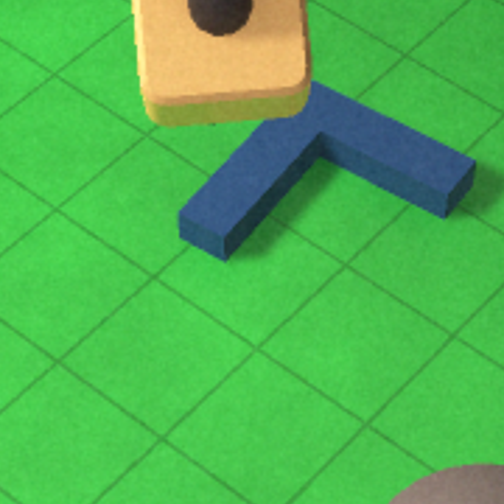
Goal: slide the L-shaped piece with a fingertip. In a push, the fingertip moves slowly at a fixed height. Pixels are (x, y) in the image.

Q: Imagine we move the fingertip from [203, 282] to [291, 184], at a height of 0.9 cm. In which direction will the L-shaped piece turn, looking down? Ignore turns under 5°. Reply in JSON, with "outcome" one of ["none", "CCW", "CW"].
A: {"outcome": "none"}
